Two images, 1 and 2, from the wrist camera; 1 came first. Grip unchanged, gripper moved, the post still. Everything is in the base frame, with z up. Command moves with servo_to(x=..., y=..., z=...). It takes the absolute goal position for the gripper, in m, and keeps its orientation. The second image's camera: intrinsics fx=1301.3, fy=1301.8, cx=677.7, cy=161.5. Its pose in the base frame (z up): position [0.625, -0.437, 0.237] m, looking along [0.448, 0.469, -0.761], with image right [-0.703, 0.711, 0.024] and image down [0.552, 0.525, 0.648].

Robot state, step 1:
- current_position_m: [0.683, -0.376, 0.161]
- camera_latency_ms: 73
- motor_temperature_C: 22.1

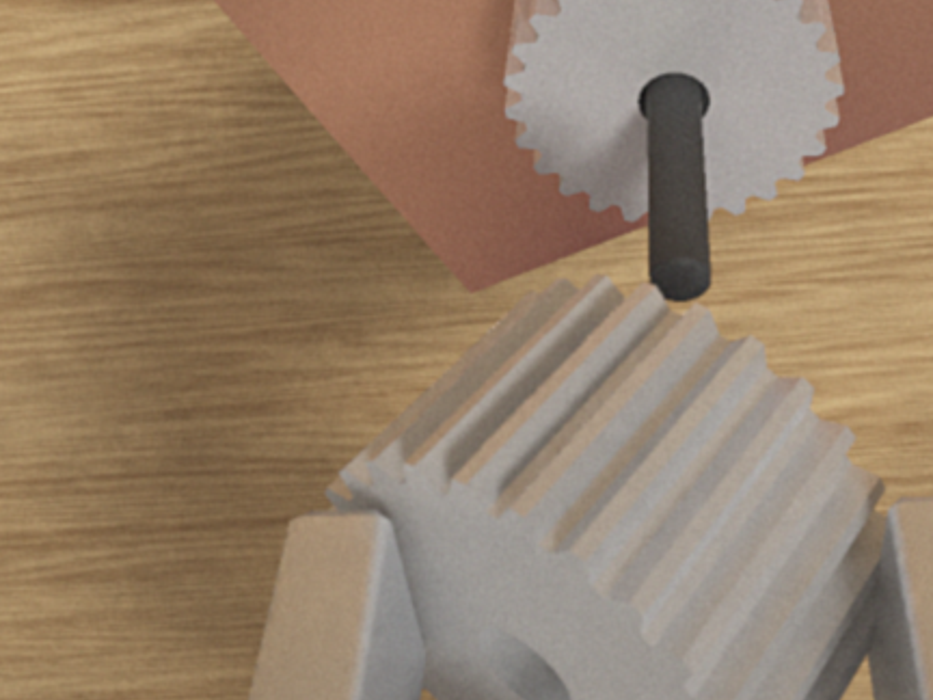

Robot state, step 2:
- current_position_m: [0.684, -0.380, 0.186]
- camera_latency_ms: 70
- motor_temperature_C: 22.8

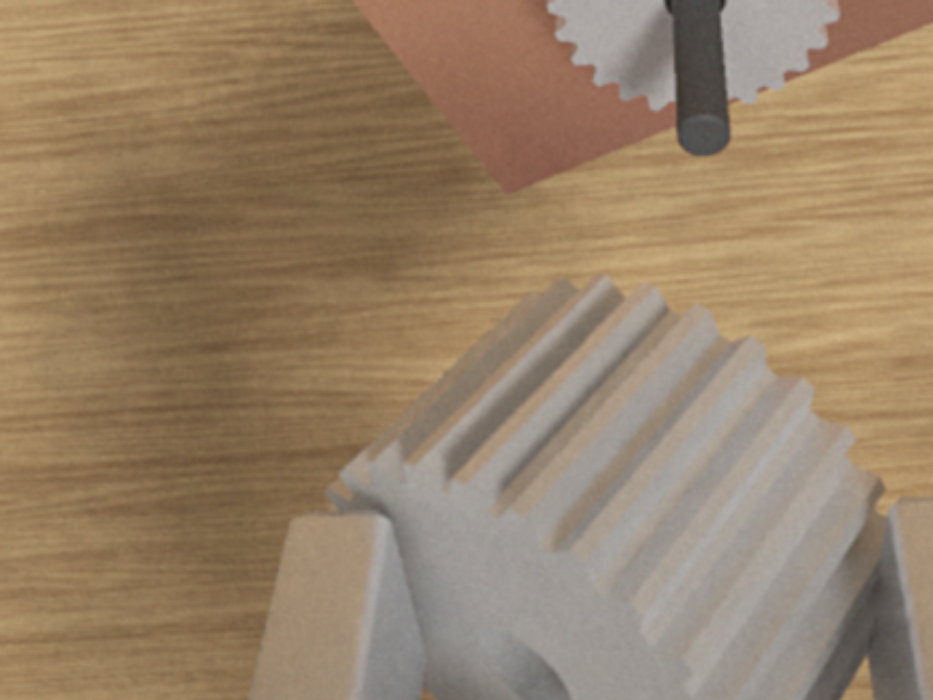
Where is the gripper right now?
[0.684, -0.380, 0.186]
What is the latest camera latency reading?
70 ms
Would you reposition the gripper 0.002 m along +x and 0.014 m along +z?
servo_to(x=0.686, y=-0.380, z=0.200)
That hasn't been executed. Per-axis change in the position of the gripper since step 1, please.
[0.001, -0.004, 0.025]
